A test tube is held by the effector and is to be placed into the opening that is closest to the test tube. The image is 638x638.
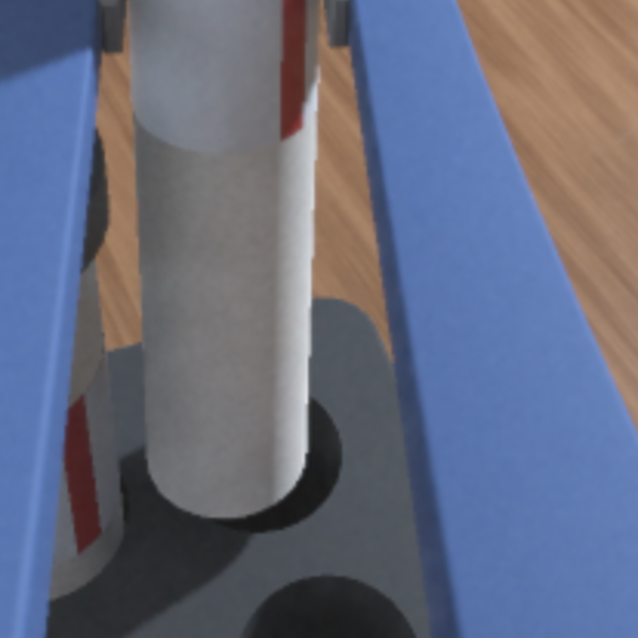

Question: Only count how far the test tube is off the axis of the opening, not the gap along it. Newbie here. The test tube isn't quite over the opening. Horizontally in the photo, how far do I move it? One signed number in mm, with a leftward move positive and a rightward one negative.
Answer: -3.1 mm

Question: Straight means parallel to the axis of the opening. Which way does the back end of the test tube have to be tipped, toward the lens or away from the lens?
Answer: Toward the lens

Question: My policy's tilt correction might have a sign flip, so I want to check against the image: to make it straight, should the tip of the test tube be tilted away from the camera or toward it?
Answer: The tip should be tilted away from the camera.

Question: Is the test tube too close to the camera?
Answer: Yes.

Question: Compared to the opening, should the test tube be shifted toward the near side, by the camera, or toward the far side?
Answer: Toward the far side, 2.1 mm.
